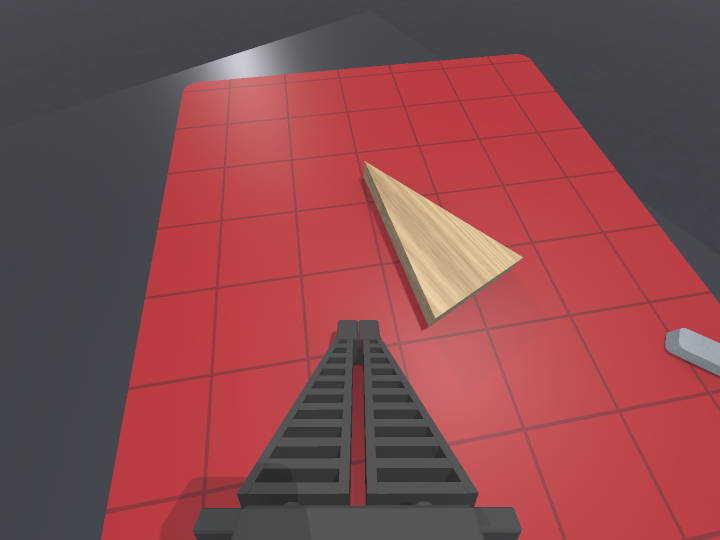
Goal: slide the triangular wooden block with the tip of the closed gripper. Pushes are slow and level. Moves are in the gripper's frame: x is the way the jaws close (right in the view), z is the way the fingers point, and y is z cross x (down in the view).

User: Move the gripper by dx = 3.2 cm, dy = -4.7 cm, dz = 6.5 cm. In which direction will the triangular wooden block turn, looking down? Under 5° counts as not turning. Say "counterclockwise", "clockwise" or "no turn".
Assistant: clockwise
